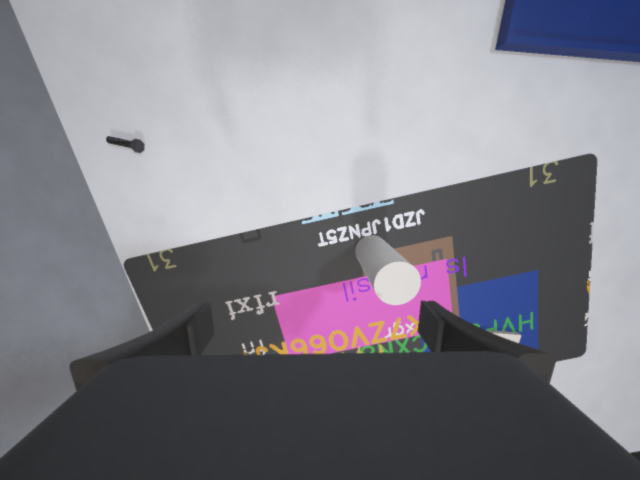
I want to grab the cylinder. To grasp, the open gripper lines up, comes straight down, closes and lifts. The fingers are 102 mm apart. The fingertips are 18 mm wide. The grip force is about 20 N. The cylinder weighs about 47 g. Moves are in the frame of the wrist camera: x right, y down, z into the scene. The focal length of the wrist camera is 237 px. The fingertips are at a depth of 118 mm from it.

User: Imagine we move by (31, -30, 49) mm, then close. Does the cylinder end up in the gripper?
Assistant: No

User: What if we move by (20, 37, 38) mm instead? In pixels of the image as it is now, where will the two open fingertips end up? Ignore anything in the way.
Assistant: (270, 356) and (425, 354)

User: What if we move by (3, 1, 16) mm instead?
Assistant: (231, 309) and (412, 307)
